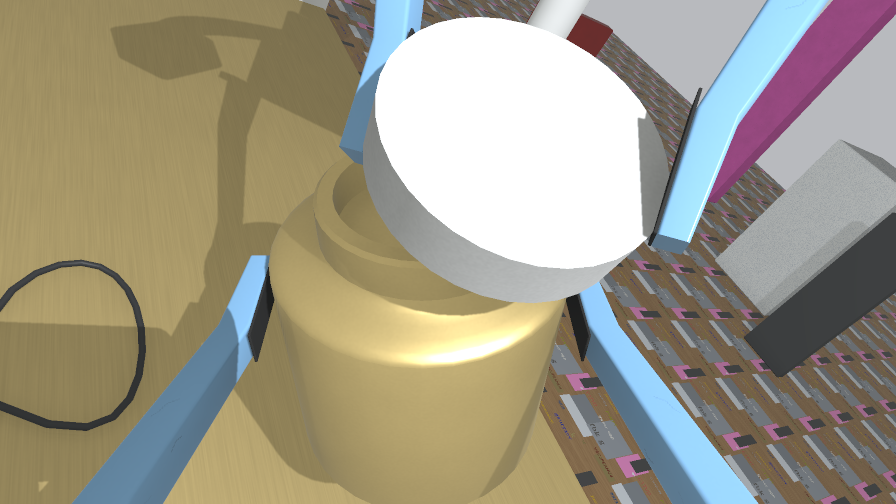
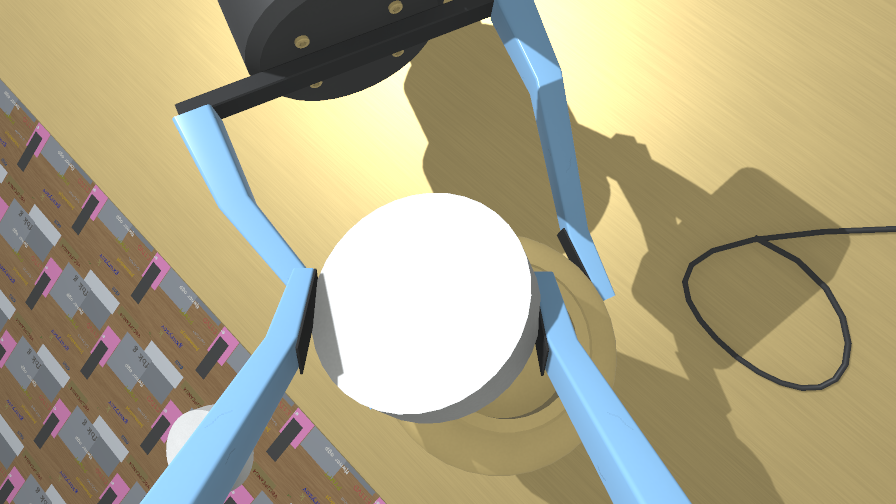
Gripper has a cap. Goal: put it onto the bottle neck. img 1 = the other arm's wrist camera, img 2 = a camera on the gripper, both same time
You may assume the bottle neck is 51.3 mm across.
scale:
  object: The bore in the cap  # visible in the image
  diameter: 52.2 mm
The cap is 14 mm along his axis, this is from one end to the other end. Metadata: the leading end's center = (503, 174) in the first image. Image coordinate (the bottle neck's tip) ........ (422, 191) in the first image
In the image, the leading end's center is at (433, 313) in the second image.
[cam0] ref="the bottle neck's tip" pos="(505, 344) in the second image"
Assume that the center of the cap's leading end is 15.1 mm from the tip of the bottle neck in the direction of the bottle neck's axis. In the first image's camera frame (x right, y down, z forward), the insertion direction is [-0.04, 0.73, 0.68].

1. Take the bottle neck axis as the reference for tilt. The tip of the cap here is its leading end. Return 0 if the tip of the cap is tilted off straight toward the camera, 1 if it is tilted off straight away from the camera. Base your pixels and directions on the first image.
1

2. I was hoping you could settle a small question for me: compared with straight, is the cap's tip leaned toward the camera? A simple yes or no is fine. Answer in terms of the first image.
No

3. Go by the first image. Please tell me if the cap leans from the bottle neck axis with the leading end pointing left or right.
left

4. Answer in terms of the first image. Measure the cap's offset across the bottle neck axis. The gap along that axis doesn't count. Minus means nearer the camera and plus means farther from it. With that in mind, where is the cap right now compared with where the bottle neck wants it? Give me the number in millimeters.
-14 mm

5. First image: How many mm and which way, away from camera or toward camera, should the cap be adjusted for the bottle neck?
14 mm away from the camera.
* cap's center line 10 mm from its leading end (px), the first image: (522, 143)
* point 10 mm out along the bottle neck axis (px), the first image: (422, 155)
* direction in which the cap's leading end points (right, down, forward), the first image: [-0.28, 0.46, 0.84]
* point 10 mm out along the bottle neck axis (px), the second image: (510, 340)
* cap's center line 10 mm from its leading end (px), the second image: (420, 300)
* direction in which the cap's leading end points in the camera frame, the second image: [0.30, 0.38, 0.87]
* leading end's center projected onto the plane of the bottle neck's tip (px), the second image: (432, 320)
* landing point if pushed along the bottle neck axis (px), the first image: (496, 231)
